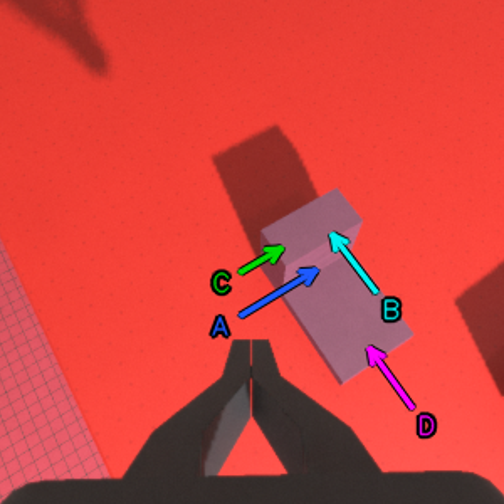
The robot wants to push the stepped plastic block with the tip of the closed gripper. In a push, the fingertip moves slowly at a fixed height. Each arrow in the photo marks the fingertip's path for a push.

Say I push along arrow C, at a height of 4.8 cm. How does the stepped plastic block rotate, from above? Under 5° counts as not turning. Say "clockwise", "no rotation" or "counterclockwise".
clockwise

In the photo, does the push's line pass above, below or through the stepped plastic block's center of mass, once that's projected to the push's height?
Above it

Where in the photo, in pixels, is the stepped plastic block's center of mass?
(320, 269)

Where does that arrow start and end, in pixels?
From (240, 272) to (280, 248)
